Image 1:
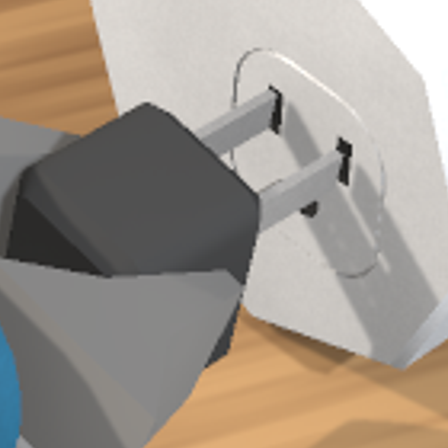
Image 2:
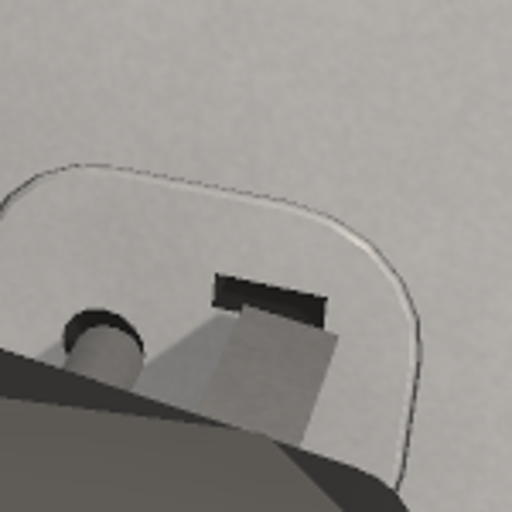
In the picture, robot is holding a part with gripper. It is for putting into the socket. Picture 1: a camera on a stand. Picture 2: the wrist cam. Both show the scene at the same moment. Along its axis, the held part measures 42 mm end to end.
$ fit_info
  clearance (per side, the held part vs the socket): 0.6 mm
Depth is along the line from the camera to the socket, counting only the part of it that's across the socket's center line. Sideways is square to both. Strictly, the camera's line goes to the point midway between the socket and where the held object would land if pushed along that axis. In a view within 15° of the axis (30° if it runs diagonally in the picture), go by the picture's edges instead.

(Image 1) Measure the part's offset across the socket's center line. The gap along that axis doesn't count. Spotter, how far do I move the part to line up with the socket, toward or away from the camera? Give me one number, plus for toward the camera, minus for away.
-0.8 mm
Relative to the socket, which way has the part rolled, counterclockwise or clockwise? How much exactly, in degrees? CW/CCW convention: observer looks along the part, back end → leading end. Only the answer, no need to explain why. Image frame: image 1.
Clockwise, 7°
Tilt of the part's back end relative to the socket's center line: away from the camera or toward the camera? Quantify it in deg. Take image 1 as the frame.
Toward, 1°
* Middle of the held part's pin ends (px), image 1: (297, 163)
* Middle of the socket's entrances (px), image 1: (305, 164)
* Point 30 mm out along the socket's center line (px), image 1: (137, 271)
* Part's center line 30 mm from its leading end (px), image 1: (126, 265)
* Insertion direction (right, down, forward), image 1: [0.70, -0.37, 0.61]
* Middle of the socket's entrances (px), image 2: (185, 365)
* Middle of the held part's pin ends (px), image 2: (194, 380)
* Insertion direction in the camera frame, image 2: [0.39, -0.40, 0.83]
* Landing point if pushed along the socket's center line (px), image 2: (200, 368)
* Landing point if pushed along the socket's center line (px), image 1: (305, 158)
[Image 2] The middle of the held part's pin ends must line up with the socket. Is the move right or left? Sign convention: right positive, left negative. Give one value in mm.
-1.0
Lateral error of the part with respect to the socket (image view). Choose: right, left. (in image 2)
Right
